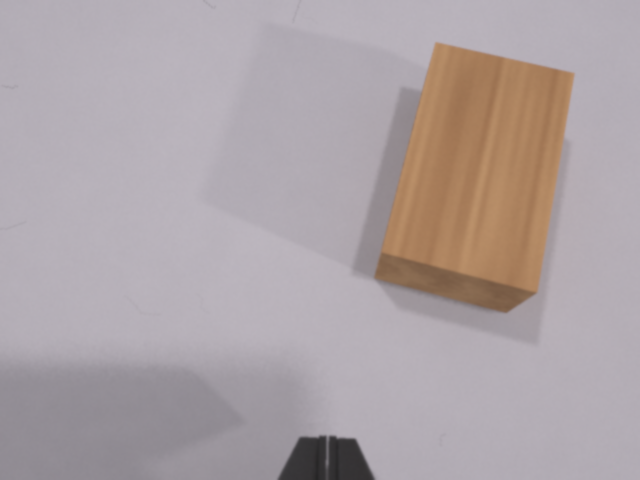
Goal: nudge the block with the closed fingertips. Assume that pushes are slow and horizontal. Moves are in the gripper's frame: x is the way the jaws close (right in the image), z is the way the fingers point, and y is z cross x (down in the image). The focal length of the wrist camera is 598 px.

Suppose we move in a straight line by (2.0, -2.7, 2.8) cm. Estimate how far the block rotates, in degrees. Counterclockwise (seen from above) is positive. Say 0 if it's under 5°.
0

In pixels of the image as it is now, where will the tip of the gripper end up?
(433, 249)
